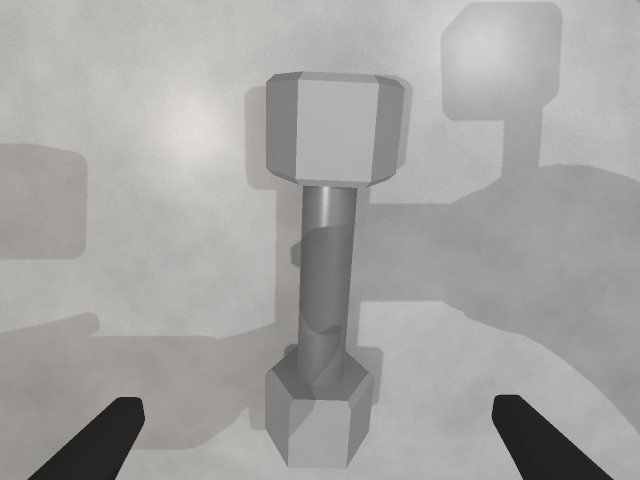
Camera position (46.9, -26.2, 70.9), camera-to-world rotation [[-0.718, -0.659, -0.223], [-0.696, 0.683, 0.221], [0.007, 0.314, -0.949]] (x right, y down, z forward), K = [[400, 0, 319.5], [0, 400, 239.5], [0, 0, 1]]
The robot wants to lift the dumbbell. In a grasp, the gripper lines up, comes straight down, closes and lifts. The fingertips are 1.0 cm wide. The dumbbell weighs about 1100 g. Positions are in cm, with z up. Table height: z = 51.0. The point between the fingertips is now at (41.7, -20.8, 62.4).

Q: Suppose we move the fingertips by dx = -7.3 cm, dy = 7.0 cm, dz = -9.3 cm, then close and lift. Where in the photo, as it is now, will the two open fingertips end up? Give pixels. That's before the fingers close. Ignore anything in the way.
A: (243, 438) and (405, 437)

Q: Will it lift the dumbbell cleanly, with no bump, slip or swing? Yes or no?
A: No

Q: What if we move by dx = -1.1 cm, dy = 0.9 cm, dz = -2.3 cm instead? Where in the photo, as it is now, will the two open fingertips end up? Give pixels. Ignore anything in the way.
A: (183, 394) and (462, 392)

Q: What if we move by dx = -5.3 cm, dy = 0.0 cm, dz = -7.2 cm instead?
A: (302, 362) and (499, 361)

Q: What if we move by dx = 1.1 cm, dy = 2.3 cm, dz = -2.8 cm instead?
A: (108, 372) and (382, 370)

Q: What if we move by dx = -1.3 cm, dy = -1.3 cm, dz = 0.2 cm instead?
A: (213, 414) and (567, 412)
